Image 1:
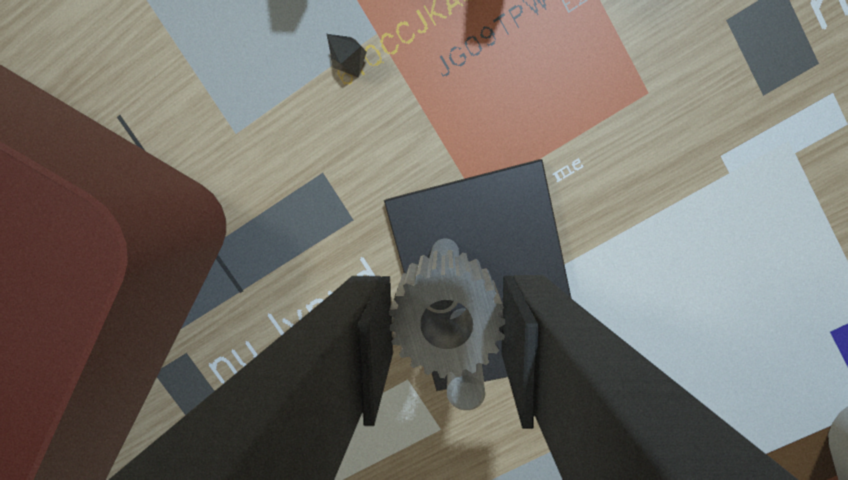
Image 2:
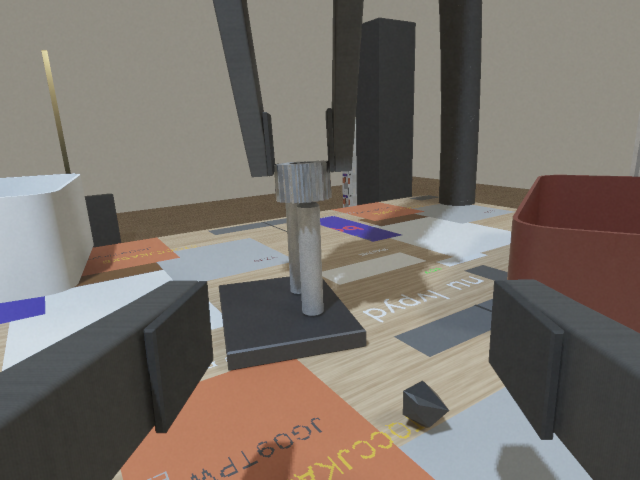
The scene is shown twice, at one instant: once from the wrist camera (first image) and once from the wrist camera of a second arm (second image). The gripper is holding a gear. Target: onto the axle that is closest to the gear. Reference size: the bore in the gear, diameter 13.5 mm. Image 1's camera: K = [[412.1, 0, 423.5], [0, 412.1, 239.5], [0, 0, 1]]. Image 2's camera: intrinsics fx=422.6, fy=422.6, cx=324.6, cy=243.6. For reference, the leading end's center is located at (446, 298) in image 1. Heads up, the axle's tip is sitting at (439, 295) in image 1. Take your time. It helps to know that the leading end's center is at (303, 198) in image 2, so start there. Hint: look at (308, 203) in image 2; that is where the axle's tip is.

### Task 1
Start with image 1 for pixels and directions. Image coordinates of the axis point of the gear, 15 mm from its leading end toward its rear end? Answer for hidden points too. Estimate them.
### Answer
(446, 318)
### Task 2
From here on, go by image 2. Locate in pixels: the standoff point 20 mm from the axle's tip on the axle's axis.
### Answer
(306, 165)
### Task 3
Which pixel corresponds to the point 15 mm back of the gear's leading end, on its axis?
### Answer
(301, 170)
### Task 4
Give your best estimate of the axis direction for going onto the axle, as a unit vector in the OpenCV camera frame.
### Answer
[0.03, 0.96, 0.27]
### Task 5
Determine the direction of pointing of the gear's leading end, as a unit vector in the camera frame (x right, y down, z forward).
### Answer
[0.06, 0.97, 0.24]
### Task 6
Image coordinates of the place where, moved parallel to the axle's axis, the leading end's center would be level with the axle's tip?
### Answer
(304, 203)
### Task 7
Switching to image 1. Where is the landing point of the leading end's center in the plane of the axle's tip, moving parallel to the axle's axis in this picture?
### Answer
(446, 295)
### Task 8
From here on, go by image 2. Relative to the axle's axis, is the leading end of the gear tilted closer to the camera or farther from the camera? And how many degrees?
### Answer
closer, 2°
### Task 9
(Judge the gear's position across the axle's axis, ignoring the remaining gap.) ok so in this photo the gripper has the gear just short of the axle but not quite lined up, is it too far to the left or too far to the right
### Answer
too far to the left
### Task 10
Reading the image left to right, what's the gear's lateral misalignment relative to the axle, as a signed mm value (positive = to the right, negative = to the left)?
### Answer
-2 mm
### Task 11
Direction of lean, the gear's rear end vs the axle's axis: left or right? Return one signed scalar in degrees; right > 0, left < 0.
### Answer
-1
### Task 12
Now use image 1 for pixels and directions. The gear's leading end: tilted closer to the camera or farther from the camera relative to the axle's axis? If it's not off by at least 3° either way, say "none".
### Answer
none
